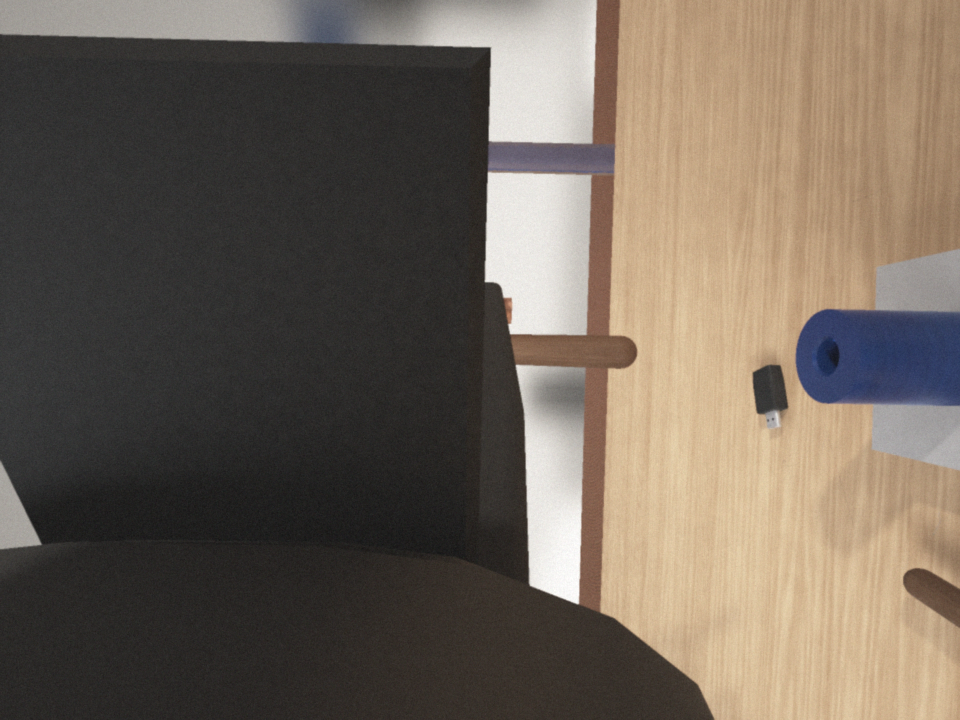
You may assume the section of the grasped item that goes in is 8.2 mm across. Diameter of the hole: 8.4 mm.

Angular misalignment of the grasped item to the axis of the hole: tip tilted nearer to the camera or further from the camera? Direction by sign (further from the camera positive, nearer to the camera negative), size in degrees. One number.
-21
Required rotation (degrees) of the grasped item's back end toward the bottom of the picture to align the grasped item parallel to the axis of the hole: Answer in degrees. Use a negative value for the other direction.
0
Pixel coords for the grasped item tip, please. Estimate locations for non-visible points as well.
(637, 352)
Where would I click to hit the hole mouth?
(825, 356)
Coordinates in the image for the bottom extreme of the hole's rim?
(824, 373)
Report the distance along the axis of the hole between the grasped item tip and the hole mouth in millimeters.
46.2 mm
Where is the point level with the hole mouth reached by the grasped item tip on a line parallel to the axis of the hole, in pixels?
(825, 356)
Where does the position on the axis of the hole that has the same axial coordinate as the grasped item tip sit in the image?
(637, 352)
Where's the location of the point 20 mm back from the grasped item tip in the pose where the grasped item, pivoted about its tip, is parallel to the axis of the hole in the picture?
(555, 351)
